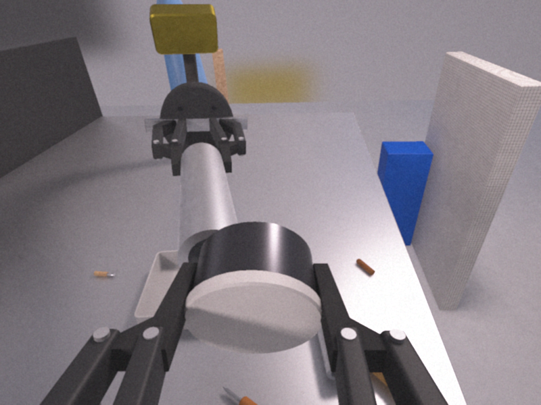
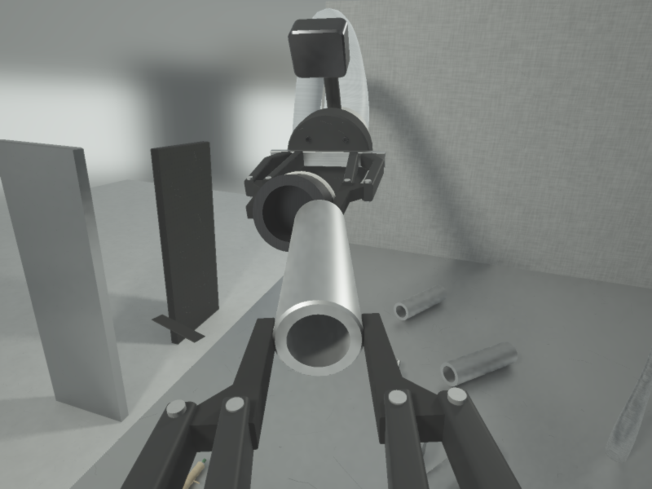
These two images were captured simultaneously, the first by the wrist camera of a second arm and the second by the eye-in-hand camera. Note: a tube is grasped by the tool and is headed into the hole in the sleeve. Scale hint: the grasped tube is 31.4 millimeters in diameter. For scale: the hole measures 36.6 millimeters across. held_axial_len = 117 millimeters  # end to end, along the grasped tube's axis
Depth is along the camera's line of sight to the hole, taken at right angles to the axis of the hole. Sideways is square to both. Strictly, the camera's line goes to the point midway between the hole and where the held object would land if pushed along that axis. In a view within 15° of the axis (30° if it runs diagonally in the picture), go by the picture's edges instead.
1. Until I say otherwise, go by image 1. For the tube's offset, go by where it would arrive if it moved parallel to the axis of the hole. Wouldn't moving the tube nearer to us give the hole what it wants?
Yes
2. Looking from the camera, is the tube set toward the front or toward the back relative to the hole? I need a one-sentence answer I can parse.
It is set toward the back.
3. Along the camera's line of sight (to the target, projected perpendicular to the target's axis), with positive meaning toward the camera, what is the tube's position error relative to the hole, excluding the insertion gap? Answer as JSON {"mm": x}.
{"mm": -7}
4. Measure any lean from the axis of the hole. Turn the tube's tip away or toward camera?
away
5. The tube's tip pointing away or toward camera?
toward
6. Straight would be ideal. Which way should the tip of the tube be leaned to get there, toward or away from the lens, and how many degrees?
Away from the lens, 12.9°
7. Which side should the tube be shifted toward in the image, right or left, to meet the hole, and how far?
Right, 20 mm
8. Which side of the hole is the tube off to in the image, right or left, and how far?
Left, 20 mm
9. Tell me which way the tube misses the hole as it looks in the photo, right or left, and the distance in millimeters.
Left, 20 millimeters
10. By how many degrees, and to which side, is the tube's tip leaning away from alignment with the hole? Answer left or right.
10.9 degrees, right
